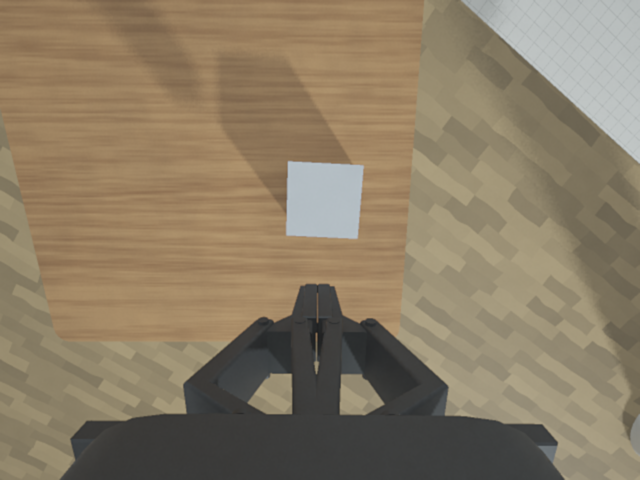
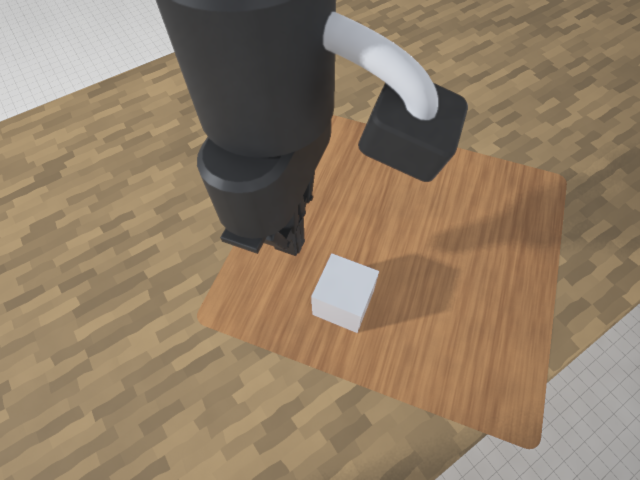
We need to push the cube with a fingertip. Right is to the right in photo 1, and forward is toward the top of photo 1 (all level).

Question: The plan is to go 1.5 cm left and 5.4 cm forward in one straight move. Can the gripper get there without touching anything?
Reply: Yes.
